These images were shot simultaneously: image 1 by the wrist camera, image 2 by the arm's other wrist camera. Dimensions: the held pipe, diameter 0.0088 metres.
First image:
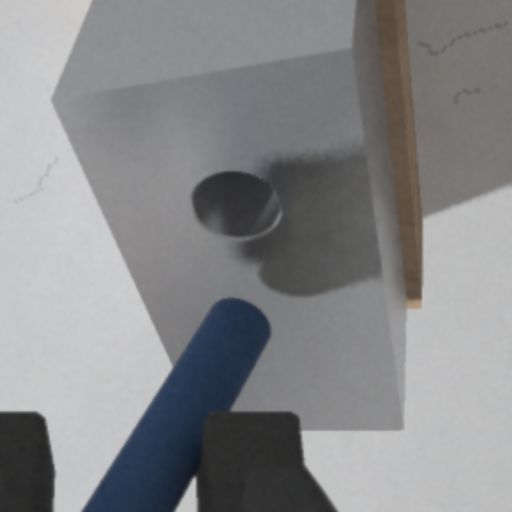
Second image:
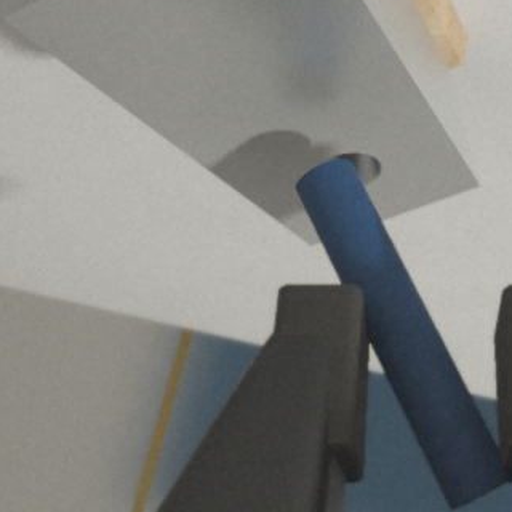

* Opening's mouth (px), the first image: (235, 207)
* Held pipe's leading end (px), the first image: (239, 324)
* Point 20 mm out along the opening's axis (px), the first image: (212, 329)
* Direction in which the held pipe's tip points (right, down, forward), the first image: [0.45, -0.66, 0.60]
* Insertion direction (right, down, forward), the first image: [0.21, -0.80, 0.56]
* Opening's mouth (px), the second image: (346, 173)
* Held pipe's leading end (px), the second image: (324, 177)
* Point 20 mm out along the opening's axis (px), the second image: (367, 285)
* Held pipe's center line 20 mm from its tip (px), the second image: (385, 300)
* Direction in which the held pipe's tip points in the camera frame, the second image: [-0.45, -0.85, 0.26]
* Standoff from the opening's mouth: 8.0 mm
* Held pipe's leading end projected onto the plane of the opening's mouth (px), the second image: (316, 130)
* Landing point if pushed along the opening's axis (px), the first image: (247, 280)
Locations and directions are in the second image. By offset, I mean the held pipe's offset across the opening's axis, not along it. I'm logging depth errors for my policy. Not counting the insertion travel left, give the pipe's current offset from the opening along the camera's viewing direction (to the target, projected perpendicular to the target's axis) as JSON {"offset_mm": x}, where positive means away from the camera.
{"offset_mm": -12.9}
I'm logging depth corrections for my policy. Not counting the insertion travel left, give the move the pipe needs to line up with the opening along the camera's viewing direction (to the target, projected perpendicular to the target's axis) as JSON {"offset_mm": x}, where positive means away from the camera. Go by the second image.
{"offset_mm": 12.9}
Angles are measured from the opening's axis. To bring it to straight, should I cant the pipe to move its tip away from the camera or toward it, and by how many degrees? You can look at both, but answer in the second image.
Tip away from the camera, 6°
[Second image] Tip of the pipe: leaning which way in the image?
Left
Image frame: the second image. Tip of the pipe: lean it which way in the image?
Right
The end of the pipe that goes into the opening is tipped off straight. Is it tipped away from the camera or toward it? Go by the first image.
away
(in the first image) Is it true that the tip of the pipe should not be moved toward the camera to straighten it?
No
